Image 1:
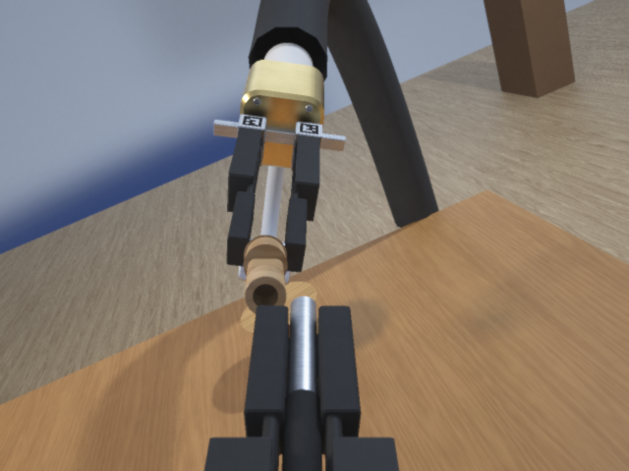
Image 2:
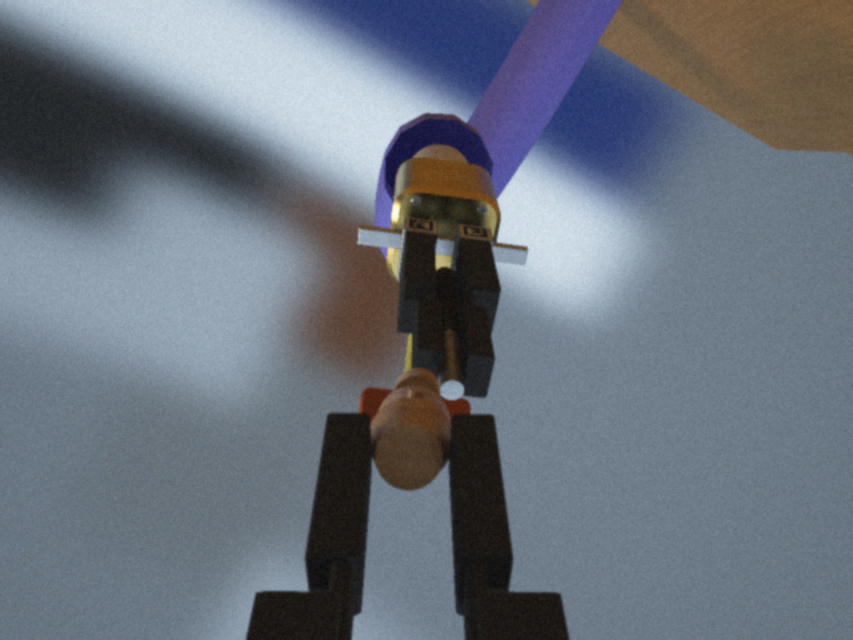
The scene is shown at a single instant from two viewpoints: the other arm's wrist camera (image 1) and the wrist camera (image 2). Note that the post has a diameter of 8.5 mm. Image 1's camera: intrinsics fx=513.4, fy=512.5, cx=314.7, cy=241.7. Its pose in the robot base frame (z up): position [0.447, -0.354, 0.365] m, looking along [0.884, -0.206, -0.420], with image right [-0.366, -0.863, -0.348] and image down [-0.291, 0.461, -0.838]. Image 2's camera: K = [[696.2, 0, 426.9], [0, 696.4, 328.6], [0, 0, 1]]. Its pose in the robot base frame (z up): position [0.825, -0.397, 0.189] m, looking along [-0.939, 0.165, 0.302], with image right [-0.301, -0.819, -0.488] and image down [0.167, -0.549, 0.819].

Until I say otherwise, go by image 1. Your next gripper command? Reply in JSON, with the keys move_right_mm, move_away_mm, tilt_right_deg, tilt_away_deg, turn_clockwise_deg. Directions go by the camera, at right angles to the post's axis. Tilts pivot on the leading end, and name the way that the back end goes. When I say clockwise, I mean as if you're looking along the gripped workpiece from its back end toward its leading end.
{"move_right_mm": 13.1, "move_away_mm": -9.2, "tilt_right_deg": 3, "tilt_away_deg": -24, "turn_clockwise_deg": 0}
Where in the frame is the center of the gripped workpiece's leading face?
[265, 296]
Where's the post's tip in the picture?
[303, 306]
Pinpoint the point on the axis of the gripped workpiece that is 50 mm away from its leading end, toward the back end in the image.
[265, 263]
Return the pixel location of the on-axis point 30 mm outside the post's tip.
[303, 252]
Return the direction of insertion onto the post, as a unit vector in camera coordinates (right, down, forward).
[0.01, 0.57, -0.82]
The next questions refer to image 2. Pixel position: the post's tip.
[452, 390]
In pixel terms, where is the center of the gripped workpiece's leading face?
[417, 390]
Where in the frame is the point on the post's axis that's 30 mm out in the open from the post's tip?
[455, 443]
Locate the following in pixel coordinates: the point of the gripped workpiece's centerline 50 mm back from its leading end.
[413, 425]
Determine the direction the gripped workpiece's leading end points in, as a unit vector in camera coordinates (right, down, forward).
[0.01, -0.10, 1.00]
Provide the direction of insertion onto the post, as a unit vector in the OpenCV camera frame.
[-0.01, -0.49, 0.87]
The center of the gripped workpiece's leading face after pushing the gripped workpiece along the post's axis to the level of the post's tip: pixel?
[417, 366]
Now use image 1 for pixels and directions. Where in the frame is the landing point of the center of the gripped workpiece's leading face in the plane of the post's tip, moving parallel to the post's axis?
[262, 325]
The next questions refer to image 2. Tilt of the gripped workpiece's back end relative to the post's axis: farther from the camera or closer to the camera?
closer
